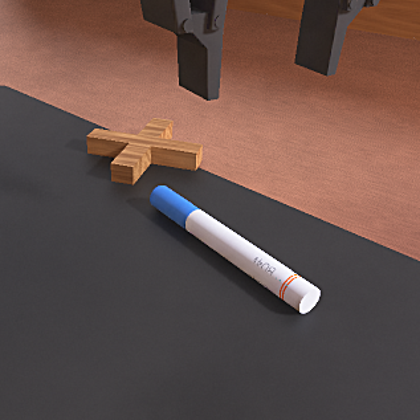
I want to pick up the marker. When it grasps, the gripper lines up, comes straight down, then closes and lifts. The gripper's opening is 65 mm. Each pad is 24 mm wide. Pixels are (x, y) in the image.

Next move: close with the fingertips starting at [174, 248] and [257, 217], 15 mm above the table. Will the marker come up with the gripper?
No
